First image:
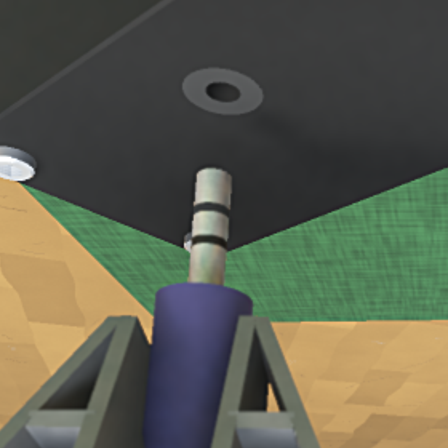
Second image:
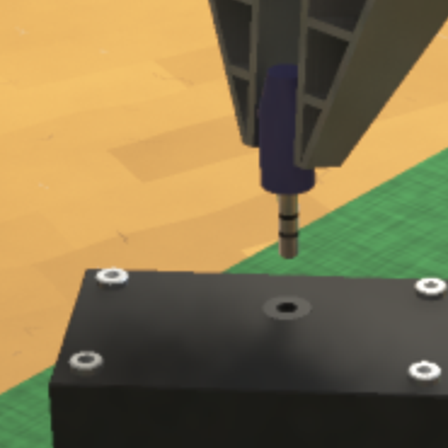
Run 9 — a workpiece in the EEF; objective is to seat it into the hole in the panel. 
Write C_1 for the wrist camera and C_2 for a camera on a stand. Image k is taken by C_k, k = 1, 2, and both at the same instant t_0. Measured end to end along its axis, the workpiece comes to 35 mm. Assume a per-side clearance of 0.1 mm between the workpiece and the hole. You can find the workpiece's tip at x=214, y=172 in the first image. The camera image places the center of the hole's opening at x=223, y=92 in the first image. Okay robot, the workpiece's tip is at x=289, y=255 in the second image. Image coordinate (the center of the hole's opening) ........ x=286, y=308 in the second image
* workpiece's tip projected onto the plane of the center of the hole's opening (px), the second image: x=289, y=306
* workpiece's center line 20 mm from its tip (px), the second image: x=287, y=151
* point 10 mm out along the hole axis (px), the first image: x=216, y=176
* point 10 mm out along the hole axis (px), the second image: x=286, y=257
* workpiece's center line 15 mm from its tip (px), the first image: x=204, y=310
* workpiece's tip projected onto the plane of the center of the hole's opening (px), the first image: x=221, y=87
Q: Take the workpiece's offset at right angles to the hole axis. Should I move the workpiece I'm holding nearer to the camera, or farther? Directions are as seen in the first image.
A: I should move it farther.
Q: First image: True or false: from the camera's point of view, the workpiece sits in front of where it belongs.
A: True
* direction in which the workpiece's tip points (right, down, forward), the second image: [-0.05, 0.86, 0.51]
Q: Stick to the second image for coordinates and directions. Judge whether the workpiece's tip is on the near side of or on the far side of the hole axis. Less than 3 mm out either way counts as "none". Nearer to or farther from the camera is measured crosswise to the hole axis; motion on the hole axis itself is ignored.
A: none
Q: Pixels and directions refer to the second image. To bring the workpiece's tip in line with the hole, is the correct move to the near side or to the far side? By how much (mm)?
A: 1 mm to the near side
